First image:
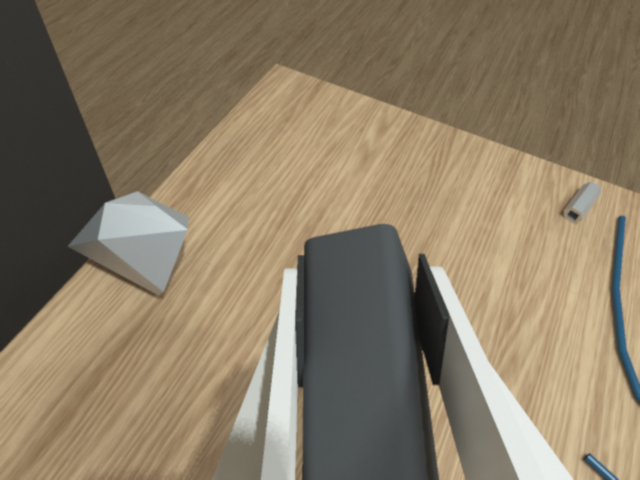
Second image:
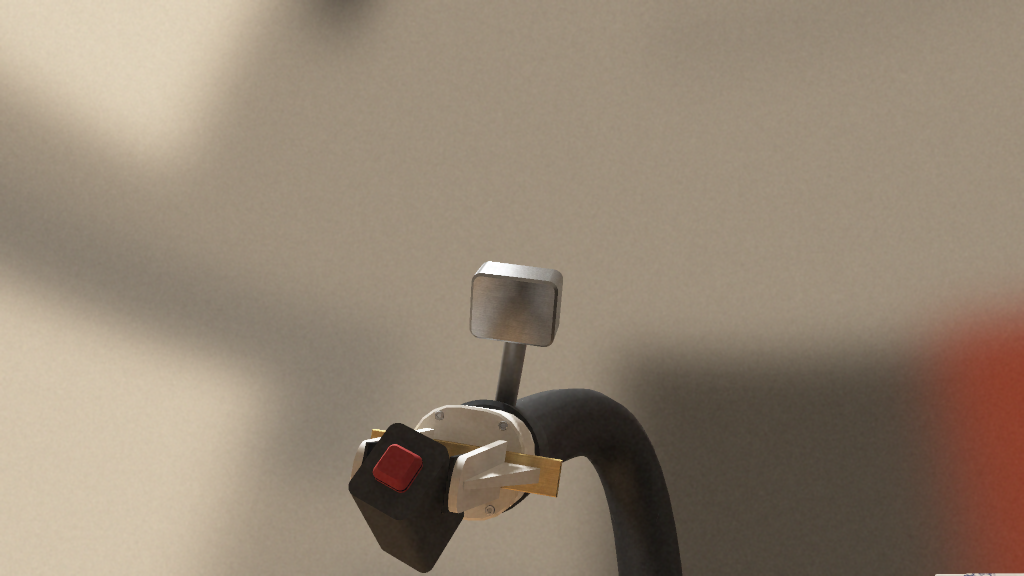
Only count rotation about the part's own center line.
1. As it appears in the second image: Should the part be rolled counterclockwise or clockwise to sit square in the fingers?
counterclockwise
